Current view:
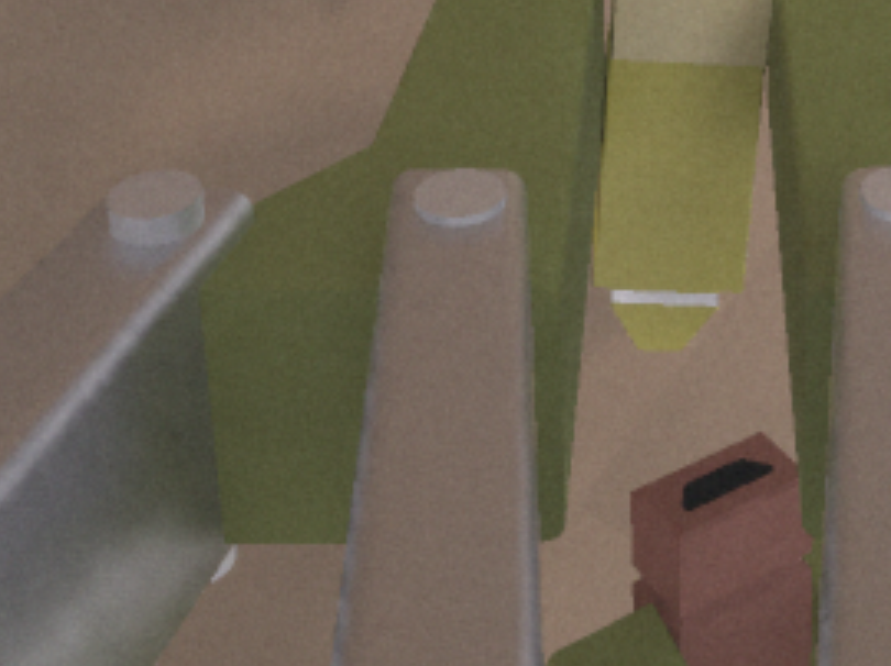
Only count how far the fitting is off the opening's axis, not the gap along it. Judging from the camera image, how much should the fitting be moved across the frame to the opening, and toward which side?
4.8 mm toward the right
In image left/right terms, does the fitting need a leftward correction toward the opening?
No
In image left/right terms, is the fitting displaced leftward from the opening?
Yes
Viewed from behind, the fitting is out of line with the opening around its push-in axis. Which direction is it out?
Clockwise
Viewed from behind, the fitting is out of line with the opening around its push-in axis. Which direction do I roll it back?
Counterclockwise
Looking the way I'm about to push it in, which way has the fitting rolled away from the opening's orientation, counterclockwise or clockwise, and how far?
Clockwise, 31°.
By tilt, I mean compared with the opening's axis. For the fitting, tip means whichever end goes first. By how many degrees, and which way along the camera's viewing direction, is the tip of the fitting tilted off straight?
3° toward the camera
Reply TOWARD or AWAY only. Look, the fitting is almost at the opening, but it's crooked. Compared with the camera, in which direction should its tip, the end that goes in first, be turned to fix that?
AWAY
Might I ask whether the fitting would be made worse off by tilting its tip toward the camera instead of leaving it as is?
Yes
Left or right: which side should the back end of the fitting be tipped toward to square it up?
Left
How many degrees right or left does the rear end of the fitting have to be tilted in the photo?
5° left.
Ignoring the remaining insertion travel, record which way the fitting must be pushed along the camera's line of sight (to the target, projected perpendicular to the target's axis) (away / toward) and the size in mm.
Away, 6.0 mm
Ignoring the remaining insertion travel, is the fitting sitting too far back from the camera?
No.
